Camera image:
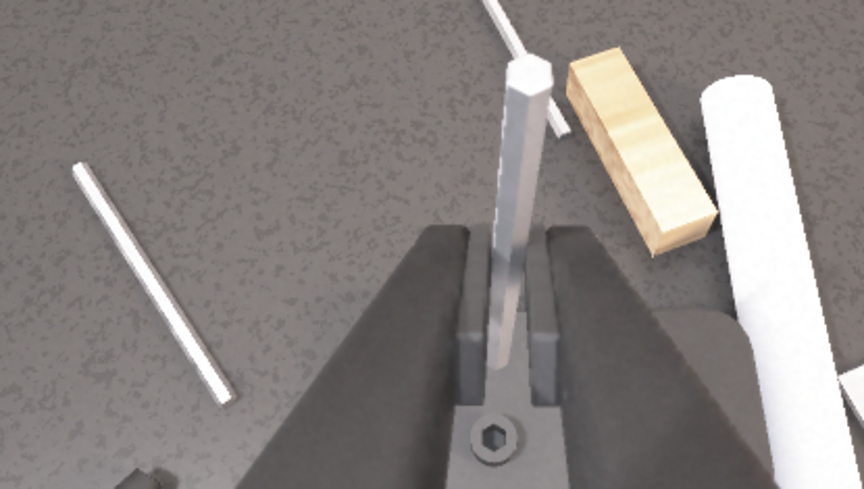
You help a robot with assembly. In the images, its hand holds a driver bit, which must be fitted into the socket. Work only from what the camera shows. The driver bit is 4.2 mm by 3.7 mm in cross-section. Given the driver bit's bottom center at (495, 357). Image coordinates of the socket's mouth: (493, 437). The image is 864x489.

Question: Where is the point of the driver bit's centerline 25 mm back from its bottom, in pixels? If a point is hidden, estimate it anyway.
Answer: (503, 296)
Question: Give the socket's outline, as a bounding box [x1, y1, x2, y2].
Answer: [481, 424, 505, 451]
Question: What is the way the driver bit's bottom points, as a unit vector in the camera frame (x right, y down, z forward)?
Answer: [-0.02, 0.55, 0.83]
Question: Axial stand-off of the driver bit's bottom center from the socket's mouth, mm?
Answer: Hard to tell when looking along the axis: about 26 to 44 mm. A look from the side would settle it.
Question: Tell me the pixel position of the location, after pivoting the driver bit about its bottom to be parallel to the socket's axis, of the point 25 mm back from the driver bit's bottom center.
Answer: (497, 300)
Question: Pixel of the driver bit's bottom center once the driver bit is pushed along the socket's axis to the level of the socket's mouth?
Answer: (494, 409)
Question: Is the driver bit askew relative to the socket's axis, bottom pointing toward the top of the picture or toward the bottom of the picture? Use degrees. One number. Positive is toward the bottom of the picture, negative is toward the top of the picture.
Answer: 1
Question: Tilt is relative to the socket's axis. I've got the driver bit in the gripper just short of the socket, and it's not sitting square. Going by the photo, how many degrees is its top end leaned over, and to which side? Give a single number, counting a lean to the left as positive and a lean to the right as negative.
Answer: -2°
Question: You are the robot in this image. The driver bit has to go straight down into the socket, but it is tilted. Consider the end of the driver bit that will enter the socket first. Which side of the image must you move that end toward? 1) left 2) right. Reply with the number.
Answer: 2
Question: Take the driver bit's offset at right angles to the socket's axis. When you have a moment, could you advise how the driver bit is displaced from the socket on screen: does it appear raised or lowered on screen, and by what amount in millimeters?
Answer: Raised, 5.1 mm
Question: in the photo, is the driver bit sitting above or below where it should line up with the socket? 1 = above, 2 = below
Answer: 1
